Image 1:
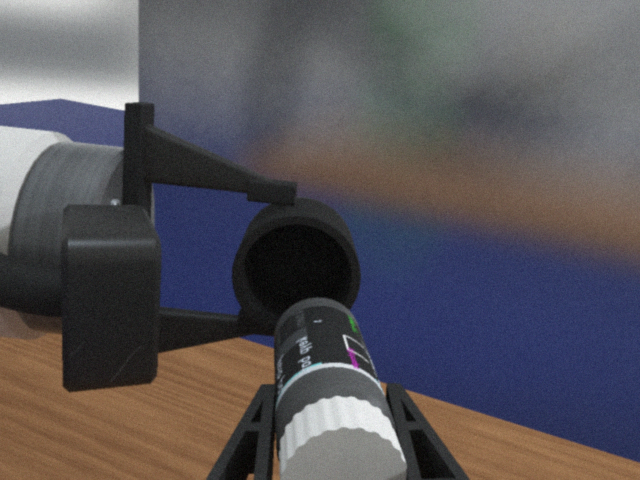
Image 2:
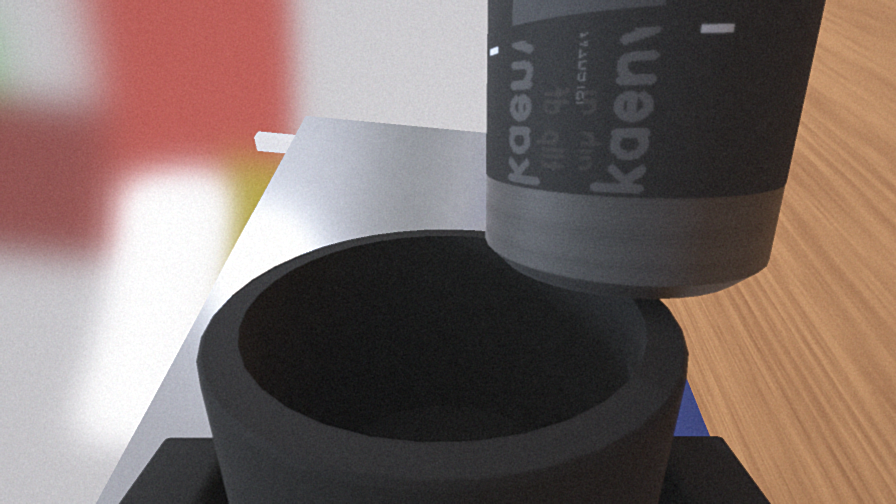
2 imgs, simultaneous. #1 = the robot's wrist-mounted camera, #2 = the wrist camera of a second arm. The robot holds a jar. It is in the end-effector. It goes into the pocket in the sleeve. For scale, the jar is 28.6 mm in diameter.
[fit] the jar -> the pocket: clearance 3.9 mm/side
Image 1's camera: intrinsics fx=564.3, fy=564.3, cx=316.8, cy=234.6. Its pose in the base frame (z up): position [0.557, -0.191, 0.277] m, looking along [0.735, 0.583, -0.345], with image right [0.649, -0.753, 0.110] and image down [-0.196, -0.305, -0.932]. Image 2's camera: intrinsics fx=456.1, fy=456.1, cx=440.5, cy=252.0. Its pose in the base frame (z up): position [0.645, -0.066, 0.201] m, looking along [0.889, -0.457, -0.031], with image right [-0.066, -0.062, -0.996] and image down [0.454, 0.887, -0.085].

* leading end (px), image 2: (612, 254)
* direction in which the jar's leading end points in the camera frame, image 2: [0.02, 0.95, 0.31]
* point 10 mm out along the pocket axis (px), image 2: (441, 198)
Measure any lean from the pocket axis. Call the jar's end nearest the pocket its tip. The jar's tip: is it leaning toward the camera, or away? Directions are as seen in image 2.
toward
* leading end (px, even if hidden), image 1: (316, 335)
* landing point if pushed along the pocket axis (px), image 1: (316, 334)
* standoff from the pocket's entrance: 1.0 mm
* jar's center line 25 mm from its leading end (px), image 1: (323, 371)
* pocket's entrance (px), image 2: (441, 299)
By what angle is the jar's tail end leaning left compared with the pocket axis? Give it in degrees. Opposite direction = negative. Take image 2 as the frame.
1
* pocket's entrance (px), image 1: (296, 278)
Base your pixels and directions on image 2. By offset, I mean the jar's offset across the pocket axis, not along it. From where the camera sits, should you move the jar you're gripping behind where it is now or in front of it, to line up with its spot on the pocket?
In front
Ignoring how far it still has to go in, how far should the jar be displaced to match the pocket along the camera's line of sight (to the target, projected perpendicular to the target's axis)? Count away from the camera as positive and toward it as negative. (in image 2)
-12.6 mm
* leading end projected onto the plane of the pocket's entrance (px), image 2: (611, 262)
